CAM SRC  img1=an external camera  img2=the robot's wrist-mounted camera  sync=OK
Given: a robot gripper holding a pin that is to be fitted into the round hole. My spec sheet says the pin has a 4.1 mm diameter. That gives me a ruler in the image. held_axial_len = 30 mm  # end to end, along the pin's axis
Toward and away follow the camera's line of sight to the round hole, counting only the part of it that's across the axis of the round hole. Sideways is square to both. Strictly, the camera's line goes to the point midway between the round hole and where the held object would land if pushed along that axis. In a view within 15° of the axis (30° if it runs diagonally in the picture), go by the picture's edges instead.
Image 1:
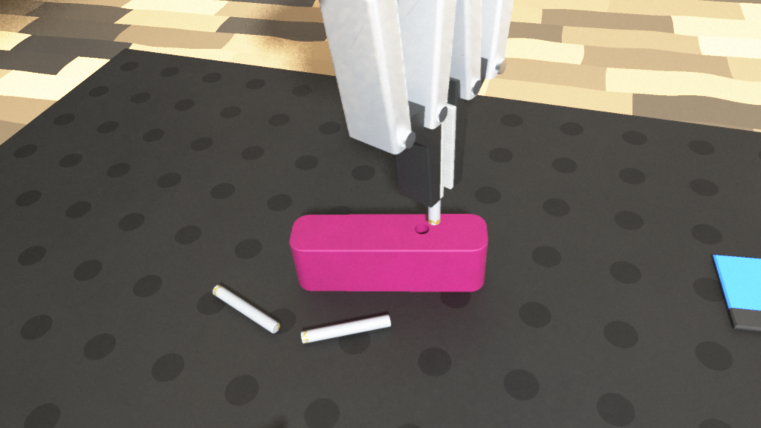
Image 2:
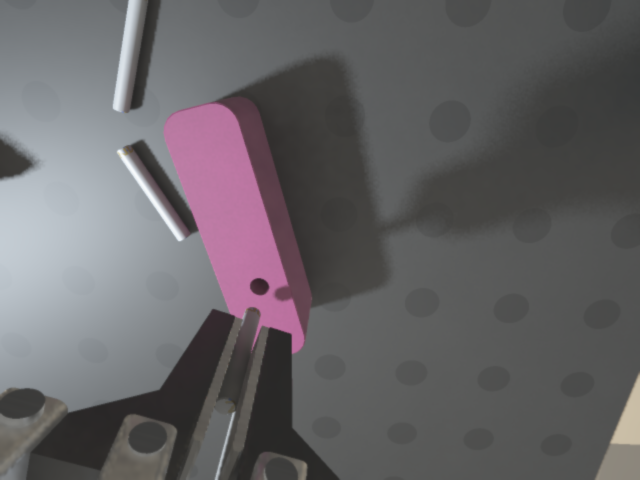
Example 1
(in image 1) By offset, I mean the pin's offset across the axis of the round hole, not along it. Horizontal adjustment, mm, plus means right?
-4.2 mm

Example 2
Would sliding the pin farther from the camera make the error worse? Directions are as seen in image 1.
No
